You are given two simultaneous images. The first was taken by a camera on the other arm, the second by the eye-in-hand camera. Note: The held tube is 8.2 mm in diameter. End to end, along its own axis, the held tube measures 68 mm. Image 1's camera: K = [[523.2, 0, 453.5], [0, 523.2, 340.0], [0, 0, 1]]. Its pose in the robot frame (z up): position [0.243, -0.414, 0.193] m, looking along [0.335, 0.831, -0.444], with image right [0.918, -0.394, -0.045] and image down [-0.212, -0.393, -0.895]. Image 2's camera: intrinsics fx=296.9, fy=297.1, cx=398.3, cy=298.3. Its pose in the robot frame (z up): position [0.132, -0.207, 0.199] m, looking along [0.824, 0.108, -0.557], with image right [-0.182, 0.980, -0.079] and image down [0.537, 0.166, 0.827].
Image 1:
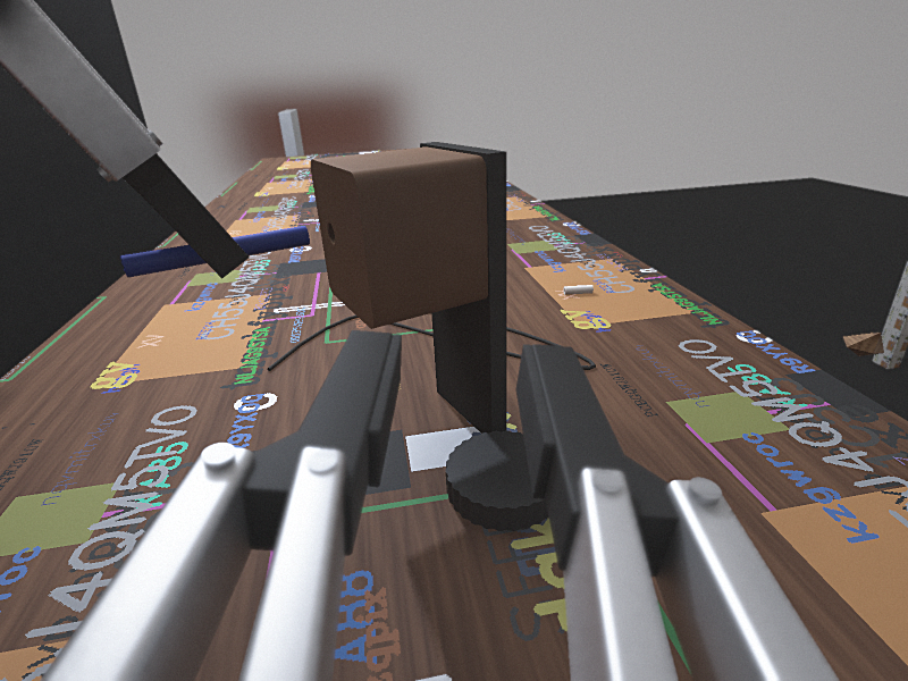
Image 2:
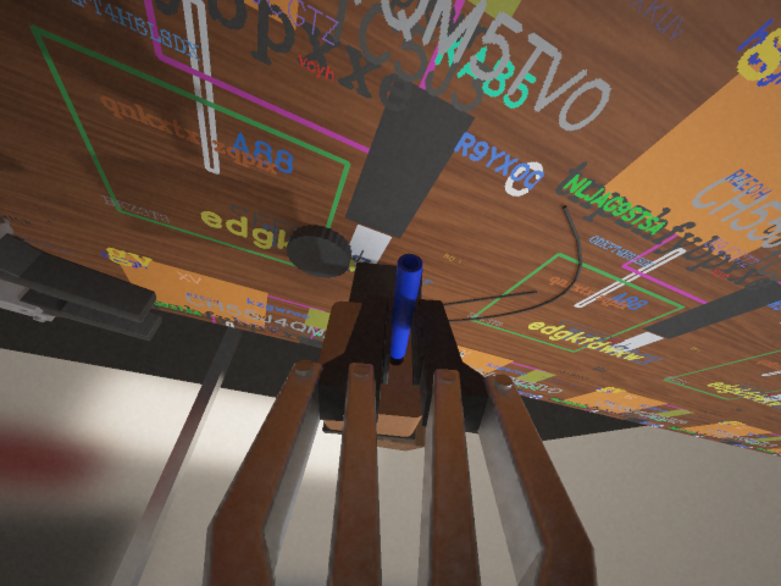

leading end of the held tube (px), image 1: (306, 235)
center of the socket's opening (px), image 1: (331, 233)
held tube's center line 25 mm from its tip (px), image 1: (245, 245)
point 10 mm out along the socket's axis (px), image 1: (308, 237)
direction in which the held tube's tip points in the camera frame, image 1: [0.86, -0.26, 0.43]
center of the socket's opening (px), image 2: (396, 357)
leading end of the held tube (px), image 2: (397, 351)
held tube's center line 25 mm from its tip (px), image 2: (400, 327)
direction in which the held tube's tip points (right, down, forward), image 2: [-0.06, 0.55, 0.83]
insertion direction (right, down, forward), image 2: [-0.06, 0.55, 0.83]
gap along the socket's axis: 10.6 mm
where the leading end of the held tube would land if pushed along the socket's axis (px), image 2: (396, 359)
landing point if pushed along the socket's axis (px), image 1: (330, 231)
